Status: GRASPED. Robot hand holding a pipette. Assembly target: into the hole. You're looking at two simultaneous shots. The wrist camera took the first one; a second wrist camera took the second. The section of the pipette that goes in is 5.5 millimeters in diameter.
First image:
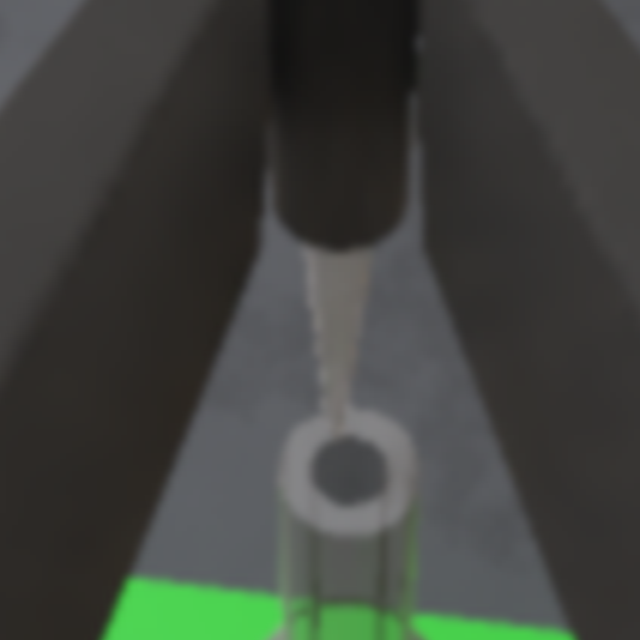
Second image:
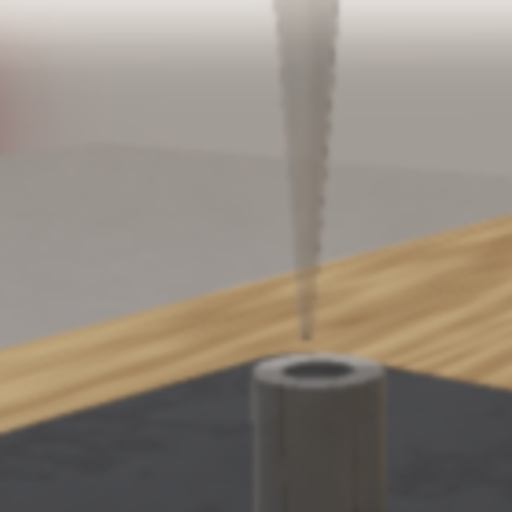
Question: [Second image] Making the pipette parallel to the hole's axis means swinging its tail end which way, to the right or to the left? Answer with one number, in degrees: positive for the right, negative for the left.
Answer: -1

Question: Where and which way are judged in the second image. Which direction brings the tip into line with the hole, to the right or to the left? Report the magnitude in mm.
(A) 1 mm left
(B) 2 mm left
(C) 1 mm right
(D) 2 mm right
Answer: C

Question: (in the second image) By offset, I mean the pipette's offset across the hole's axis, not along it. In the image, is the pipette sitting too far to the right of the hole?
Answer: No

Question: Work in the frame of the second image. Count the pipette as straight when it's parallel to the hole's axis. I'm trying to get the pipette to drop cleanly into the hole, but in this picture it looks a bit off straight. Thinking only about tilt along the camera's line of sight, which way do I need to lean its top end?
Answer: Toward the camera

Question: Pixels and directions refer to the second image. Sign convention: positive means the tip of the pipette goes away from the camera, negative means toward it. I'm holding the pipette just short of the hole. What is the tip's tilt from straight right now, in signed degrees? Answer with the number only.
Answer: -2

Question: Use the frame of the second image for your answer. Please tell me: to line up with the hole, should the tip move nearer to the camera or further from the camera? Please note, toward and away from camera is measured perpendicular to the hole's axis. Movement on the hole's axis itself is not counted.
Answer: nearer
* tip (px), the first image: (334, 433)
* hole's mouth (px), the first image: (349, 471)
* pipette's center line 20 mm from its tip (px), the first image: (338, 280)
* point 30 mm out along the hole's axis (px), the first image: (352, 249)
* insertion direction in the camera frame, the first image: [-0.01, 0.68, 0.73]
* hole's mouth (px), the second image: (318, 369)
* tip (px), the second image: (306, 338)
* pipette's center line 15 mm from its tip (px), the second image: (306, 160)
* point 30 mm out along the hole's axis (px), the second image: (314, 7)
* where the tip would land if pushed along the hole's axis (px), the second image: (306, 363)
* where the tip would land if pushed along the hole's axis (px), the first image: (334, 448)
